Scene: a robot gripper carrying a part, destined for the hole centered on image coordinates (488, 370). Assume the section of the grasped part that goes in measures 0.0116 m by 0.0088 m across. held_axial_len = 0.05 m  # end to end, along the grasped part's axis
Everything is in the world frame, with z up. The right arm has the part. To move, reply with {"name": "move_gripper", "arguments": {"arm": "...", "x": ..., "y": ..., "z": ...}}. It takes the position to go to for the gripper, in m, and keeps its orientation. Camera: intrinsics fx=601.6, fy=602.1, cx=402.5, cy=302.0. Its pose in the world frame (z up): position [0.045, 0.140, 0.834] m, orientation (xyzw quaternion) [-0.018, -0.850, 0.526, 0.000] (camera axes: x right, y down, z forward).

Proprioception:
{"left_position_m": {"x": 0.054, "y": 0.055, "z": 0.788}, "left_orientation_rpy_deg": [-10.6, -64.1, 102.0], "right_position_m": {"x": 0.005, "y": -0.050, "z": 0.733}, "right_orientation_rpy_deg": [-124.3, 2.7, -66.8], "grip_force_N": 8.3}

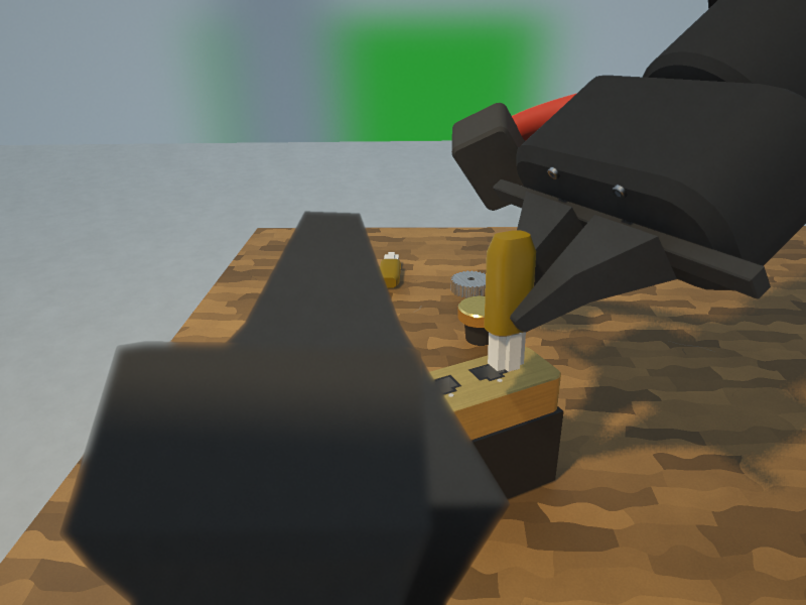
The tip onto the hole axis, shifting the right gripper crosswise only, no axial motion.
{"name": "move_gripper", "arguments": {"arm": "right", "x": 0.007, "y": -0.075, "z": 0.733}}
